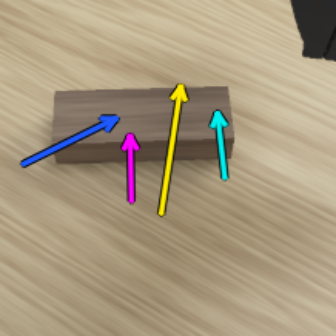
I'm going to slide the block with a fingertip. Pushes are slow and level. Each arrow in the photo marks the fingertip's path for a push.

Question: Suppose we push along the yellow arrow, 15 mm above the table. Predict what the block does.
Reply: It slides, and turns counterclockwise by about 45° (seen from above).
